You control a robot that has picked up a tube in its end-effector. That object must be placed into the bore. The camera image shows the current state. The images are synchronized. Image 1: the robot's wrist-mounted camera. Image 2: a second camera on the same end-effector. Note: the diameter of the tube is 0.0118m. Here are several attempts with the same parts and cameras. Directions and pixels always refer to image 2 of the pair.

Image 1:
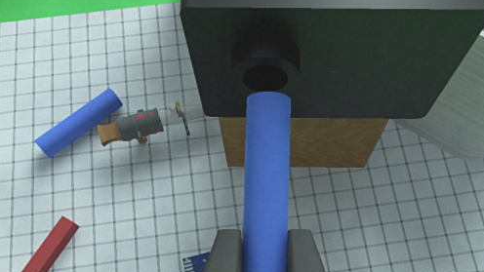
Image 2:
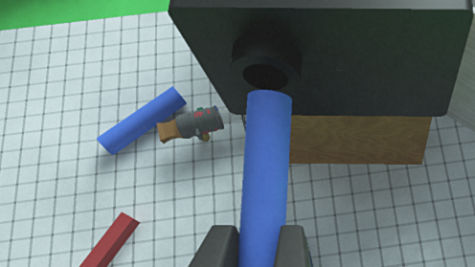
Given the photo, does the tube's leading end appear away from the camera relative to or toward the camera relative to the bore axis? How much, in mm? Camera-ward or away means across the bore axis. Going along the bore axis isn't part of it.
Away, 2 mm
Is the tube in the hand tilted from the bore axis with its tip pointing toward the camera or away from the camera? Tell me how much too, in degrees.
Toward, 12°
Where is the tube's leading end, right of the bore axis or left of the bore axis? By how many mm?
Right, 2 mm

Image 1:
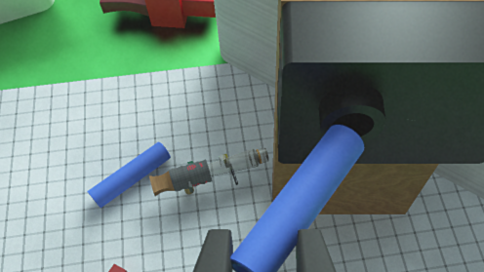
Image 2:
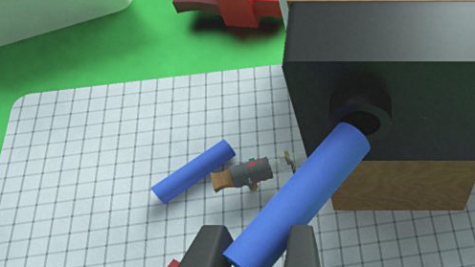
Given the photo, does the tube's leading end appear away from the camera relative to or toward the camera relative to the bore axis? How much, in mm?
Away, 2 mm
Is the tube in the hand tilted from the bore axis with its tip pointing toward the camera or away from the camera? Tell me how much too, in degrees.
Toward, 3°
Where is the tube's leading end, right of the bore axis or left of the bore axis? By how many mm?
Left, 2 mm
